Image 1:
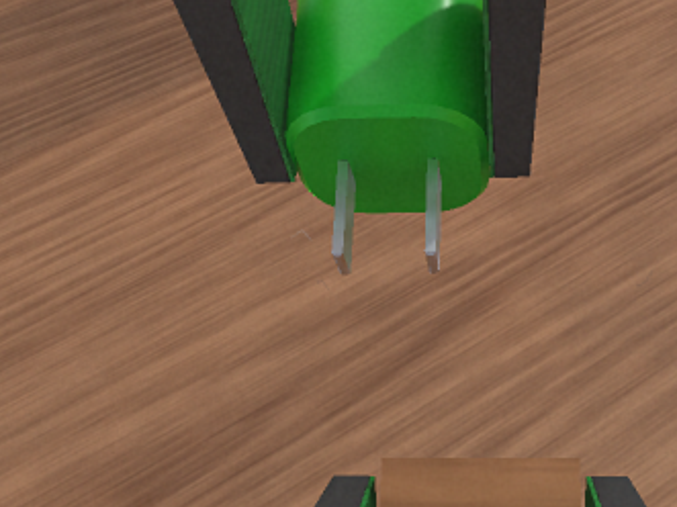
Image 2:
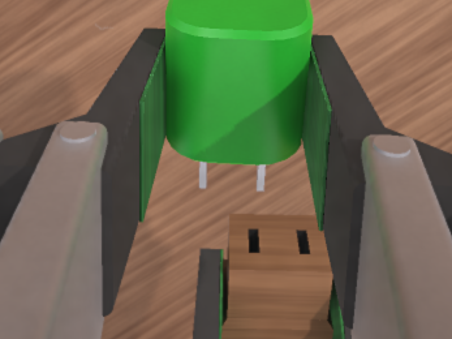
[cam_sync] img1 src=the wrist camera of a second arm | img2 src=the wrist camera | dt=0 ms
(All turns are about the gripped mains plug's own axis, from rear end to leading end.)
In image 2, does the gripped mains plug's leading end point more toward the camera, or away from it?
Away
